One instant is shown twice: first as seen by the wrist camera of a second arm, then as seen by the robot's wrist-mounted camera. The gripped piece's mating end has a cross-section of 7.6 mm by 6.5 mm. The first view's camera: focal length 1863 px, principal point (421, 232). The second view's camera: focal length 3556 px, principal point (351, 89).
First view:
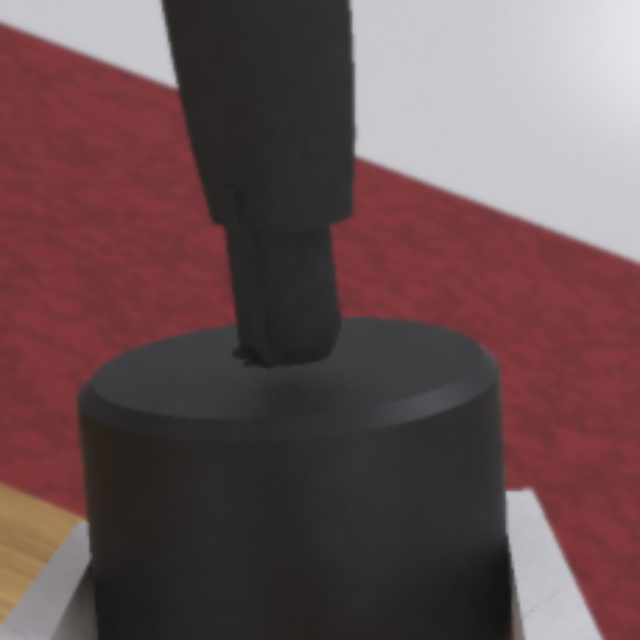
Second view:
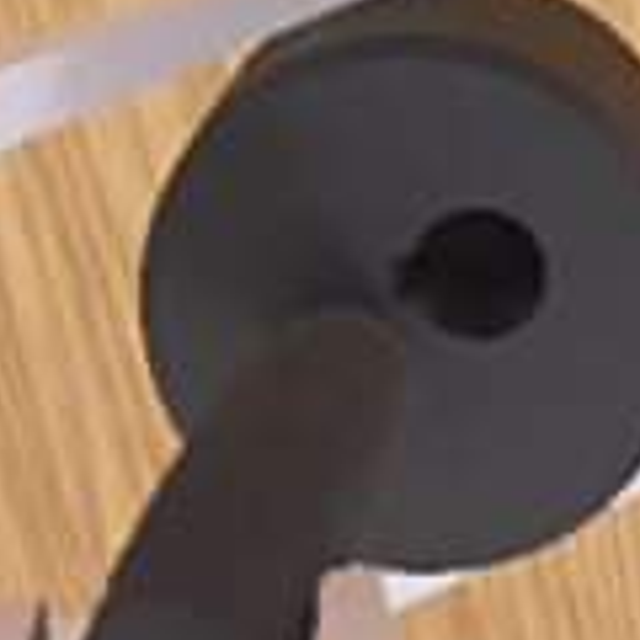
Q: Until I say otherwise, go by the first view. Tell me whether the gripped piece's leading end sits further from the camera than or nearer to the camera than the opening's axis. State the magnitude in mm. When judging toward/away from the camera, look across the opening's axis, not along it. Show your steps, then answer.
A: The first view: tip at (298, 356), opening at (282, 349)
The second view: tip at (355, 363), opening at (478, 274)
Let g be the gap along the axis, d the offset away from the first view's camera, and s the offset to the right in the first view
s ≈ 1.1 mm
In the first view it looks -0.5 mm out along the axis: 0.97 g + 0.24 d = -0.5
In the second view it looks -5.1 mm across the axis (right is positive): 0.74 d + 0.67 s = -5.1
Solving: g = 1.4 mm, d = -7.9 mm
Answer: 7.9 mm nearer
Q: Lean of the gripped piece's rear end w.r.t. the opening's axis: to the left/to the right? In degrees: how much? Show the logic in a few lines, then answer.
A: Tip at (298, 356)
20 mm back along its center line: (263, 70)
If it were straight, that would be at (278, 69)
The difference has a component of 15.4 px to the left
At about 14.81 px/mm, that's 15.4 / 14.81 = 1.0 mm
Its rear end leans asin(1.0 / 20) = 3° that way, so its tip points to the right
Answer: 3° left
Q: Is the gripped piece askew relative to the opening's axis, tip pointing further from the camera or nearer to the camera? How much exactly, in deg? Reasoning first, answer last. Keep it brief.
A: If it were straight, the gripped piece would be seen about 76° from end-on
It's seen about 75° from end-on
Its rear end leans 76 - 75 = 1° nearer to the camera, so its tip points further from the camera
Answer: 1° further
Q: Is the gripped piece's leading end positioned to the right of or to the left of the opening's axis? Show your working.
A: Tip at (298, 356), opening at (282, 349)
Gap along the axis ≈ 1.4 mm
Pushed straight in, it lands at (299, 375)
Its miss has a component of 15.5 px to the right
Scale that way ≈ 13.93 px/mm
Offset = 15.5 / 13.93 = 1.1 mm
Answer: Right
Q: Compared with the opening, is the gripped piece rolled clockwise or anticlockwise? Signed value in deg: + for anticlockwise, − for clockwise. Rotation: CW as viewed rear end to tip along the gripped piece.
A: -29
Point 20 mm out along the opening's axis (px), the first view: (263, 79)
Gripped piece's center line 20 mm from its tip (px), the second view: (296, 465)
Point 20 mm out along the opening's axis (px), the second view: (449, 381)
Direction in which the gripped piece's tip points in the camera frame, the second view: [0.14, -0.17, 0.98]
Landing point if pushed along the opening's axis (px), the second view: (358, 356)
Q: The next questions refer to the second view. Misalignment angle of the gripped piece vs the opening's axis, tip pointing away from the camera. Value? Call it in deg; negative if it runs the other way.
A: 1
